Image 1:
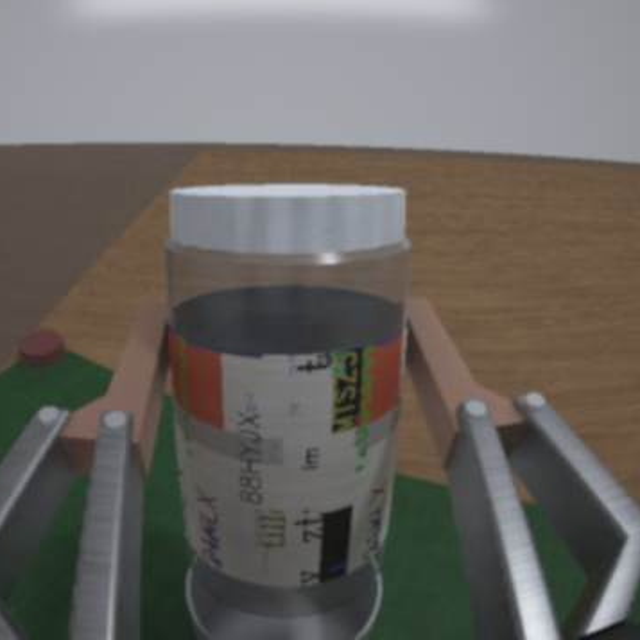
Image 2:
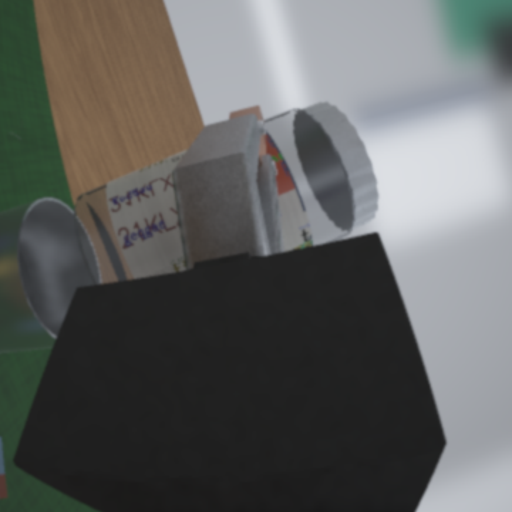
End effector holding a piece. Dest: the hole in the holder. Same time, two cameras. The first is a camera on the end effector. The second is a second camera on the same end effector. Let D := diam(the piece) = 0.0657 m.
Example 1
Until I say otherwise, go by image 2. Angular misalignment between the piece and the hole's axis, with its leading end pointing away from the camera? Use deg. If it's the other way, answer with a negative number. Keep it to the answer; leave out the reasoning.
-12
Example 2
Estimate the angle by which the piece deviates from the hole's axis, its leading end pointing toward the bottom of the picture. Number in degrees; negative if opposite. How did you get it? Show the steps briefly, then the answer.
Leading end at (105, 261)
50 mm back along its center line: (204, 220)
If it were straight, that would be at (207, 237)
The difference has a component of 16.8 px toward the top of the picture
At about 2.26 px/mm, that's 16.8 / 2.26 = 7.4 mm
Its rear end leans asin(7.4 / 50) = 9° that way, so its leading end points toward the bottom of the picture
Answer: 9
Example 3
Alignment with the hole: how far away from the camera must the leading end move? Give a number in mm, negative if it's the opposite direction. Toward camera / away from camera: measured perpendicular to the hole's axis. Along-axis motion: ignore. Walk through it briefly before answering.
Image 2: leading end at (105, 261), hole at (65, 270)
Image 1: leading end at (285, 551), hole at (284, 582)
Let g be the gap along the axis, d the offset away from image 2's camera, and s the offset downward in image 2
s ≈ 0.1 mm
In image 2 it looks 19.4 mm out along the axis: 0.84 g + 0.54 d = 19.4
In image 1 it looks 0.1 mm across the axis (right is positive): 0.53 d + 0.85 s = 0.1
Solving: g = 23.1 mm, d = 0.0 mm
Answer: 0.0
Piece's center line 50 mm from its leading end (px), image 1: (287, 431)
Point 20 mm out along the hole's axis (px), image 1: (285, 556)
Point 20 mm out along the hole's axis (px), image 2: (99, 262)
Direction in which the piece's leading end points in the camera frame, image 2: [-0.92, 0.38, -0.12]
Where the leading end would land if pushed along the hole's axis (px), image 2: (65, 270)
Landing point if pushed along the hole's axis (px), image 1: (284, 582)
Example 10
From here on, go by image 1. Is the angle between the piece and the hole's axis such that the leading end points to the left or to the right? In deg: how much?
Right, 1°
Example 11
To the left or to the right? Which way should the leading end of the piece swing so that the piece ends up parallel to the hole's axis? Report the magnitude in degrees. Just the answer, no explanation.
Left, 1°
